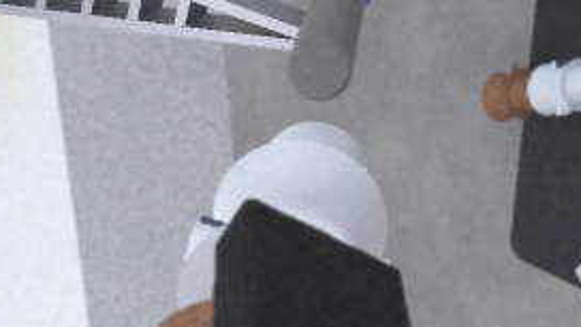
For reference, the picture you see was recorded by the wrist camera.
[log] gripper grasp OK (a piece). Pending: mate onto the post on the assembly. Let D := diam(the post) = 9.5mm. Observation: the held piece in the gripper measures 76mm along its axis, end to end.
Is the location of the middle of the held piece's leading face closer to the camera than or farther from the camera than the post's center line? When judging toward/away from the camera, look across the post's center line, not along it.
farther

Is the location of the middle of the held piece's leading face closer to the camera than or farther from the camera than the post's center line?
farther

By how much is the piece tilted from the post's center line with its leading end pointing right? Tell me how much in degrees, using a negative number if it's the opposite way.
1

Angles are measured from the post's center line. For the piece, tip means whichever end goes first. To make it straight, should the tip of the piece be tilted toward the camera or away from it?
The tip should be tilted 3° away from the camera.

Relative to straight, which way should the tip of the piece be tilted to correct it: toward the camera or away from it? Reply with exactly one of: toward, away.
away

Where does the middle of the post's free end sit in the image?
(319, 70)

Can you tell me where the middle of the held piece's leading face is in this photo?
(314, 170)

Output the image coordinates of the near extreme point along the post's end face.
(325, 43)

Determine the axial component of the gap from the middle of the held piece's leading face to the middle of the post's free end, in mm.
1

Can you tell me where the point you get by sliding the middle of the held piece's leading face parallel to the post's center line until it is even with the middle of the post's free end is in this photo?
(315, 169)

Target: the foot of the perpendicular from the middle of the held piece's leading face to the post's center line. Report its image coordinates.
(318, 71)
